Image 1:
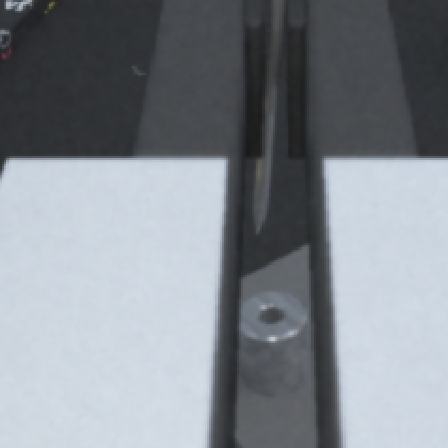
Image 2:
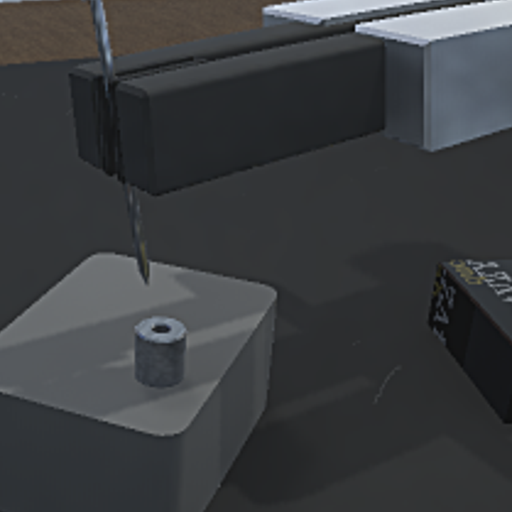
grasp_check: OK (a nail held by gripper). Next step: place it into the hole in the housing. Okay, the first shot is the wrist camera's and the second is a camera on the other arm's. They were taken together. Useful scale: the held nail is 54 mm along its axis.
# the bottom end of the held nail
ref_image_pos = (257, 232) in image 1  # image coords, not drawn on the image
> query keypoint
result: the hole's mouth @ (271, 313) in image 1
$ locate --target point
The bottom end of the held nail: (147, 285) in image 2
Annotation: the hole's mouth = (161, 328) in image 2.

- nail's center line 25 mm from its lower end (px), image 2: (123, 155)
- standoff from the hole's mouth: 11 mm
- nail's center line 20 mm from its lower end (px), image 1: (269, 102)
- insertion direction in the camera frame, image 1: [0.06, 0.90, 0.44]
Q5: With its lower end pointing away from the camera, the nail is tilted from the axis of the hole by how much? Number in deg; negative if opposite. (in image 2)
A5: -3
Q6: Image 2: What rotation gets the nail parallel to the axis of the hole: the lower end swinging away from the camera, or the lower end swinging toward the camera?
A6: away
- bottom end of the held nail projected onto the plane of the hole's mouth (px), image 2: (145, 336)
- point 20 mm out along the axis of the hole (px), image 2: (164, 232)
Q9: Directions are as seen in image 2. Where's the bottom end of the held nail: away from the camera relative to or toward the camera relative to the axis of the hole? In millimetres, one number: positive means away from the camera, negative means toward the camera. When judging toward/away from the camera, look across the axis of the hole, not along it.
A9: -3
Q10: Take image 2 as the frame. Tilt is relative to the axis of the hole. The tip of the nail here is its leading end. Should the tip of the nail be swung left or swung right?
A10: It should be swung left.
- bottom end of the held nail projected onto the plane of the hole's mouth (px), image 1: (262, 293)
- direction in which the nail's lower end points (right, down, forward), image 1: [-0.09, 0.94, 0.32]
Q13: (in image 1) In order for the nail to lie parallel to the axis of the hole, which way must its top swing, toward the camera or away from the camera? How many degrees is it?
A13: 7 degrees toward
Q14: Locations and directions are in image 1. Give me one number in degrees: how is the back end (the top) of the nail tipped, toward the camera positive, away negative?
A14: -7°
